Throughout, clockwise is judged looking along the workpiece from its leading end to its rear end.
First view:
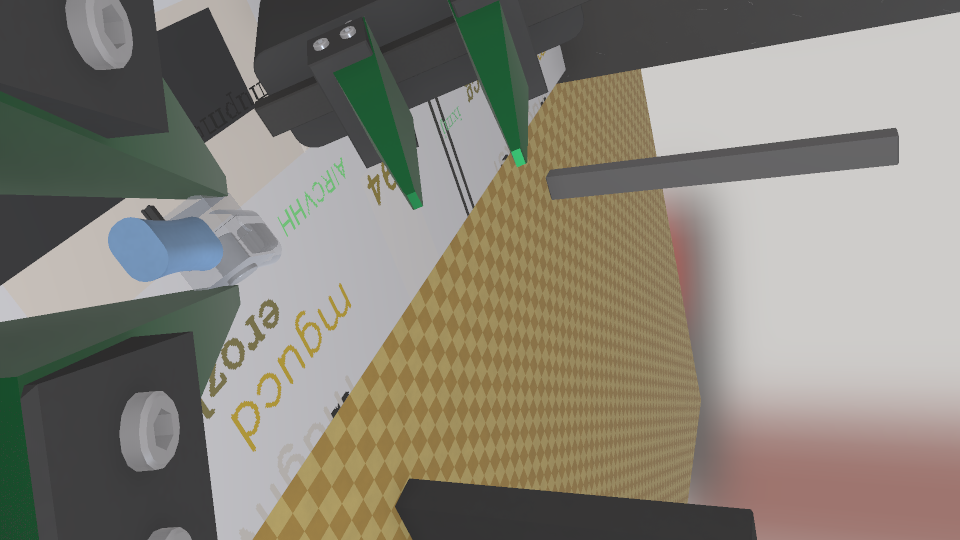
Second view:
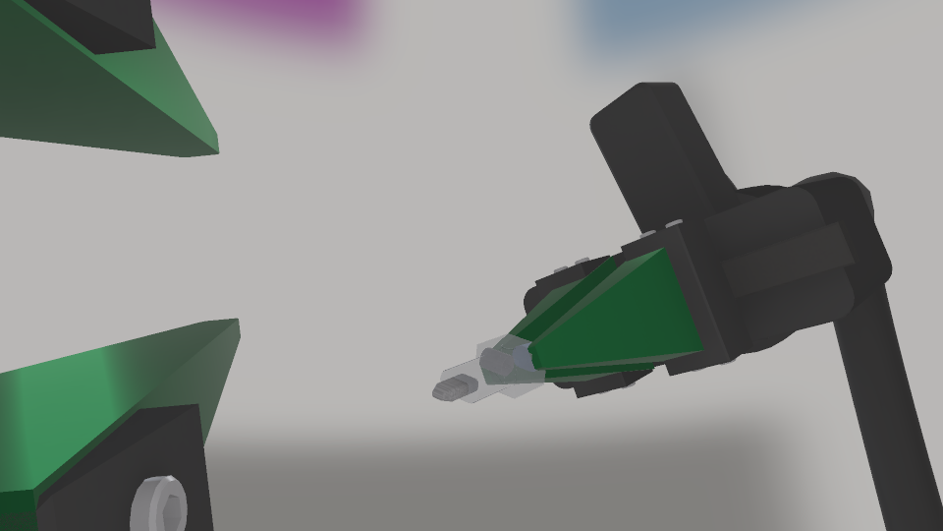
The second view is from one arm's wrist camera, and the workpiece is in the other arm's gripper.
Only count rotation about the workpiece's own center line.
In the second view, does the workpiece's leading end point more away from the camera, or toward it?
Toward
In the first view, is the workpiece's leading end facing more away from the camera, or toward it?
Away
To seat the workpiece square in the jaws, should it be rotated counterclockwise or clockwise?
Counterclockwise
